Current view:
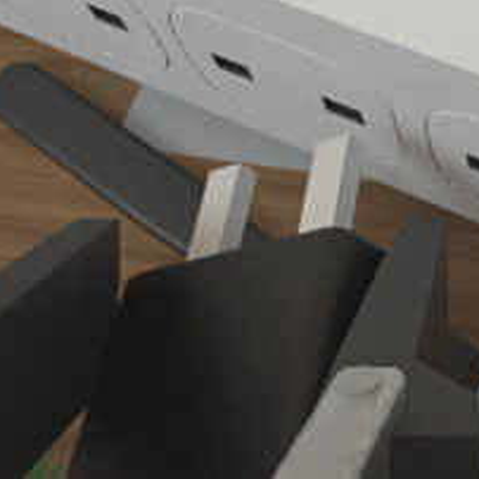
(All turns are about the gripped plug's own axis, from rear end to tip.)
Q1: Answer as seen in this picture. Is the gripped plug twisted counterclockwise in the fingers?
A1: Yes

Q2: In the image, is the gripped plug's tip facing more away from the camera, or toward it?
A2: Away
